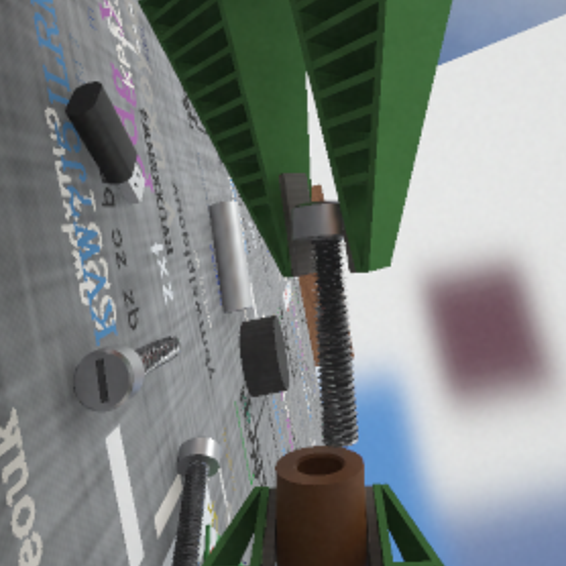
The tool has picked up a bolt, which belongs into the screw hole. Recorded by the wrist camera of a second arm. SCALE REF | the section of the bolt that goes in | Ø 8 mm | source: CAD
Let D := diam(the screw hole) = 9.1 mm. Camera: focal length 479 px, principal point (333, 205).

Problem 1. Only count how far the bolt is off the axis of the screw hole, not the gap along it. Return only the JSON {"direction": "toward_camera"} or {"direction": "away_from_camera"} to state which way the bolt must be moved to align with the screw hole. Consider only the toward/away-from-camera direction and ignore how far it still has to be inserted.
{"direction": "toward_camera"}
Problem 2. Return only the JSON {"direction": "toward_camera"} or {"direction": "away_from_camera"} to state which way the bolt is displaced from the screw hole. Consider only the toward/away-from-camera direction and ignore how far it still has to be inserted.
{"direction": "away_from_camera"}
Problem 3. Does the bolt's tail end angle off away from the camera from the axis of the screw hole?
yes
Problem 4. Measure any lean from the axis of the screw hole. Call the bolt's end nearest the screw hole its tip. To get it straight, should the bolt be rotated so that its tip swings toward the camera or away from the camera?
Away from the camera
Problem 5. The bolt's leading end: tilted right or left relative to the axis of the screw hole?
right
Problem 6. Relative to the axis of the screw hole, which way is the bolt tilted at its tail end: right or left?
left
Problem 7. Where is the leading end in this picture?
(340, 441)
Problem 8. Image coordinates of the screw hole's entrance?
(319, 463)
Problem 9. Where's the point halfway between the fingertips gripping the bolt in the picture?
(333, 272)
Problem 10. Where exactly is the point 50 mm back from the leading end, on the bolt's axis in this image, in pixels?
(324, 205)
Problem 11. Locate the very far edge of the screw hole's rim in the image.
(320, 454)
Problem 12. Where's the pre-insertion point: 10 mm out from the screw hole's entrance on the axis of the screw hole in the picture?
(318, 411)
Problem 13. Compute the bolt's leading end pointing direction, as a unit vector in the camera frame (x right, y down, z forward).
[0.07, 0.99, -0.14]
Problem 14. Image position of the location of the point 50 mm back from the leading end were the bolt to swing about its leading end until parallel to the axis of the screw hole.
(333, 204)
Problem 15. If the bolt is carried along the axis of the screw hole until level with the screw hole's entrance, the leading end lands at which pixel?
(340, 452)
